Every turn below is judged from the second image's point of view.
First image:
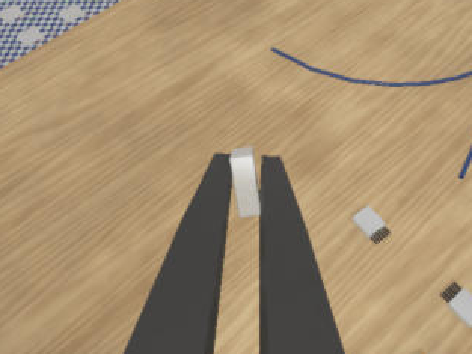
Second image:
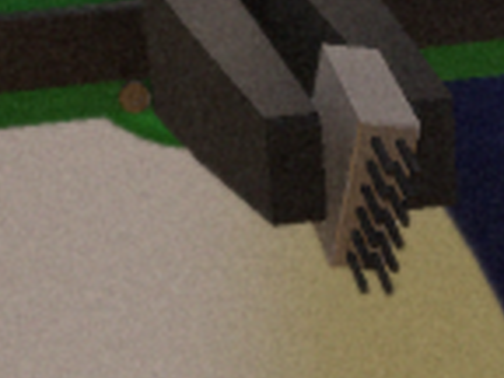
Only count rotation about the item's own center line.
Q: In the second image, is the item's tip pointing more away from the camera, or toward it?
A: Toward
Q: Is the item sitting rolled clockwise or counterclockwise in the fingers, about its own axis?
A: Clockwise
